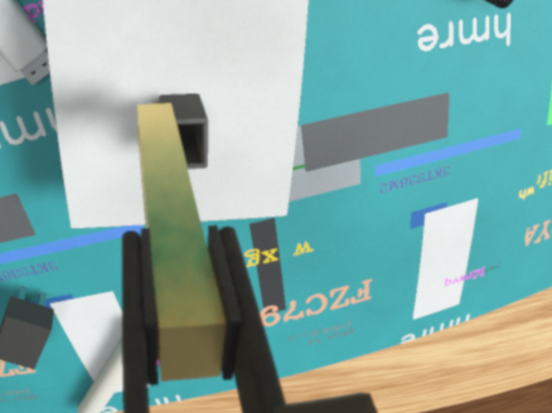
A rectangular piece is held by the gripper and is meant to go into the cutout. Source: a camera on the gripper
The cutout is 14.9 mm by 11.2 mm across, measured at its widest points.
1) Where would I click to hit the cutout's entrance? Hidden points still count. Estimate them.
[185, 145]
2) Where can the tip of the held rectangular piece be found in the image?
[154, 124]
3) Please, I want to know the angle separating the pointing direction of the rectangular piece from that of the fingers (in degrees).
1 degree
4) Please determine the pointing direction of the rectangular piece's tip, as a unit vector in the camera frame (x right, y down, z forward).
[-0.11, -0.51, 0.85]
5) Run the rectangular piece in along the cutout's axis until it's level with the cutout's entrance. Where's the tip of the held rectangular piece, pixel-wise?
[154, 122]
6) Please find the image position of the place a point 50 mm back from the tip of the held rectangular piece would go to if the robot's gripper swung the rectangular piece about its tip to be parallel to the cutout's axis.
[164, 215]
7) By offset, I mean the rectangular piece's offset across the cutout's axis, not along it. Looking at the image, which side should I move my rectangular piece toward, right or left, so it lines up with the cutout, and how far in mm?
Right, 8.9 mm
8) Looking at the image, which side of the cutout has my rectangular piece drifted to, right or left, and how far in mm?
Left, 8.9 mm
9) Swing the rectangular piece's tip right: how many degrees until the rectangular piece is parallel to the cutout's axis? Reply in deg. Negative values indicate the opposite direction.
1
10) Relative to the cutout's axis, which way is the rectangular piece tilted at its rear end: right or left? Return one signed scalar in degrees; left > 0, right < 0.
-1
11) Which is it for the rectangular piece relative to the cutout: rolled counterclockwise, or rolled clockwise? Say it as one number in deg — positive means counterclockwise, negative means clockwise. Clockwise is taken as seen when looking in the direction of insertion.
-1
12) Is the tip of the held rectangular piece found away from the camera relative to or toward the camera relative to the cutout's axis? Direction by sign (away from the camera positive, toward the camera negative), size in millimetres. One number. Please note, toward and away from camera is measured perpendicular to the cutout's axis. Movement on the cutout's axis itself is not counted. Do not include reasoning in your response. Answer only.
-10.1
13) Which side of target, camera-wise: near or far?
Near.
